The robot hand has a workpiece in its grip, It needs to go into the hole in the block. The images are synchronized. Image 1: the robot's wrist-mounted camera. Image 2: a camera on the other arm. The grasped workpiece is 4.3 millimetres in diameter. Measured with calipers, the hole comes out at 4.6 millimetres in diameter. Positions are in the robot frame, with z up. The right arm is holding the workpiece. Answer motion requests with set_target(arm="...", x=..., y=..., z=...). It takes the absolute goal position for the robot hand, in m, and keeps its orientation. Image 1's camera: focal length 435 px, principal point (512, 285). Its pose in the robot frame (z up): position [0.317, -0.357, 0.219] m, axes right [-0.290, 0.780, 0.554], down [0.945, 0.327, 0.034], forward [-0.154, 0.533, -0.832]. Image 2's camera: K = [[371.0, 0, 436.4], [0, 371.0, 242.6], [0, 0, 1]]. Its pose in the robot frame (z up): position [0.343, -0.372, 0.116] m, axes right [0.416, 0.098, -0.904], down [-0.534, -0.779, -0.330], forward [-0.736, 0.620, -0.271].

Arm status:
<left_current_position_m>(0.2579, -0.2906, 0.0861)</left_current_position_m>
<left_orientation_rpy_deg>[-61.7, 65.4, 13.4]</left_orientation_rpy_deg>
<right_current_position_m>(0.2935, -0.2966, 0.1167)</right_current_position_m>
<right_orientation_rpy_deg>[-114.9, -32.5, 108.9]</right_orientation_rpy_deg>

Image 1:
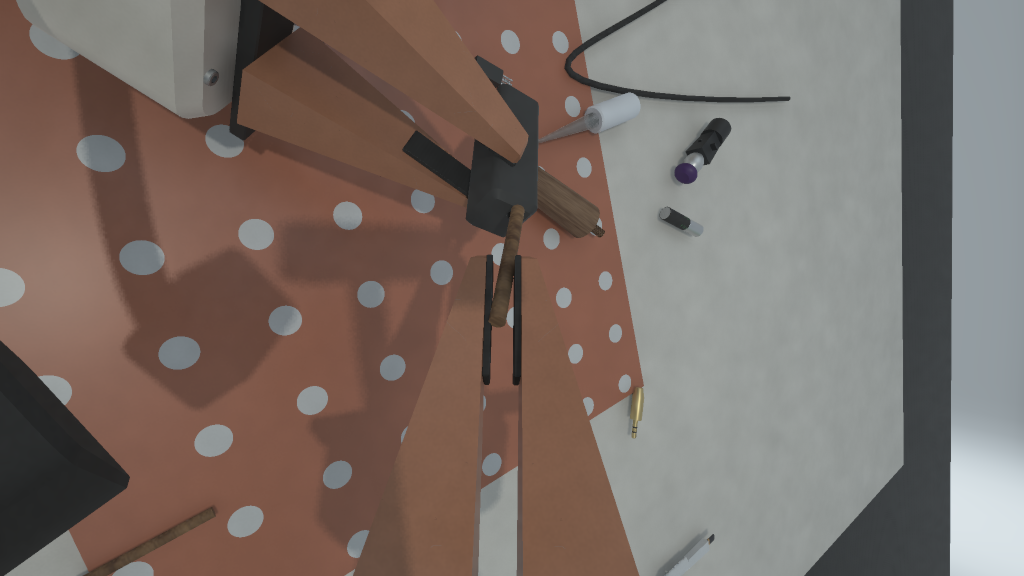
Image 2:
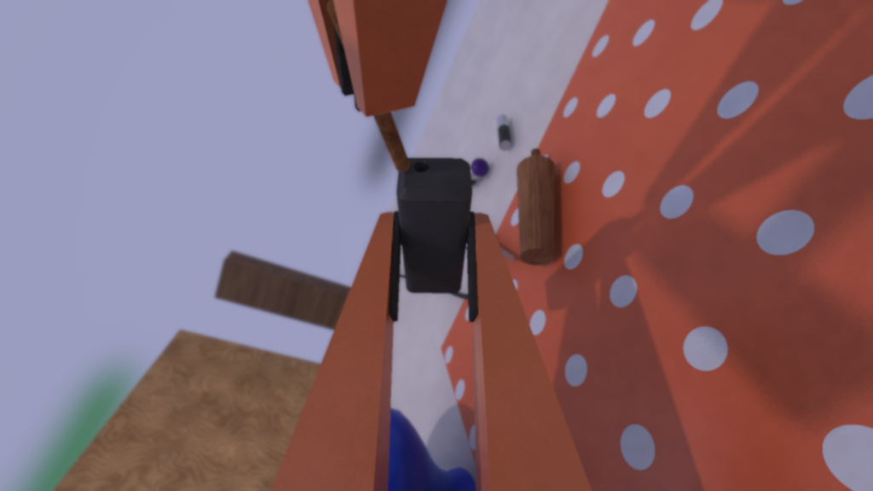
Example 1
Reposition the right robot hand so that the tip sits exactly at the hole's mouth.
set_target(arm="right", x=0.2942, y=-0.2945, z=0.1116)

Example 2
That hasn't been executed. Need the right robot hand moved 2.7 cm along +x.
set_target(arm="right", x=0.3205, y=-0.2966, z=0.1167)
